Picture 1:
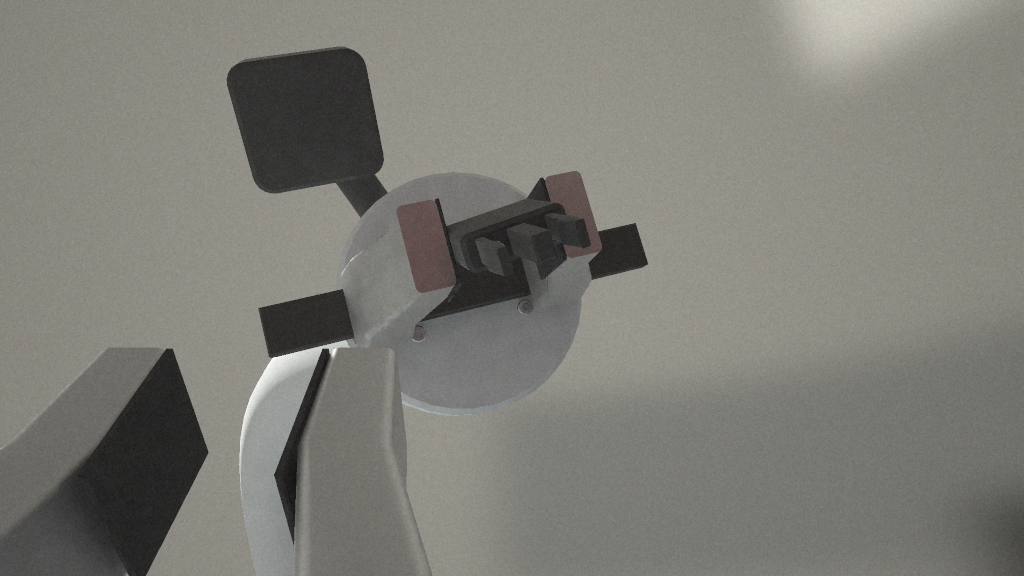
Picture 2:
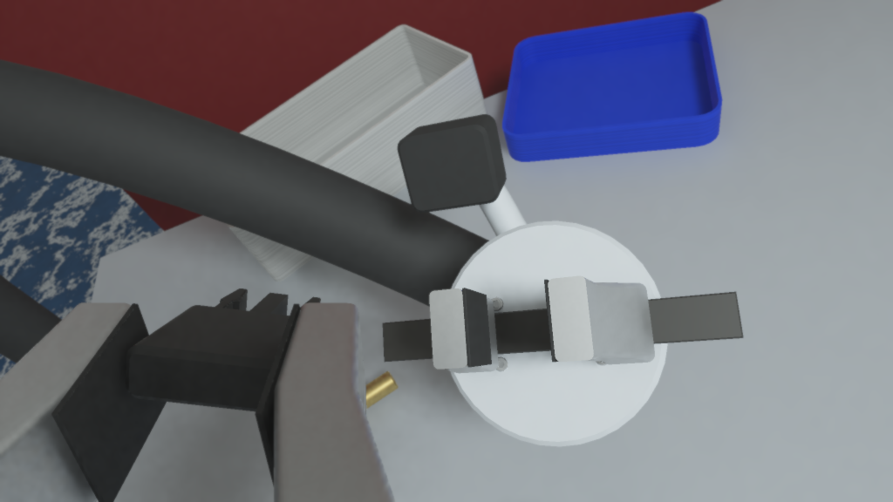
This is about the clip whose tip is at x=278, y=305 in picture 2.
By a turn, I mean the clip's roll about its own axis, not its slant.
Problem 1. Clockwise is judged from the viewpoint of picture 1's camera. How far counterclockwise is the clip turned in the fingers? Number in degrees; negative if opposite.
7
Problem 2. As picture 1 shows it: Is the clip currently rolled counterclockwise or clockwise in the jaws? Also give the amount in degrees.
counterclockwise, 7°
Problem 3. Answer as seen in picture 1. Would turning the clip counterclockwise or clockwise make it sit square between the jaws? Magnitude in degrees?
clockwise, 7°
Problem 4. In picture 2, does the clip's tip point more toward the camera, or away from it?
away
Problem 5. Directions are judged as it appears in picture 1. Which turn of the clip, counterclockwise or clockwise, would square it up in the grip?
clockwise
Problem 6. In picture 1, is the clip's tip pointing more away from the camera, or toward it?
toward
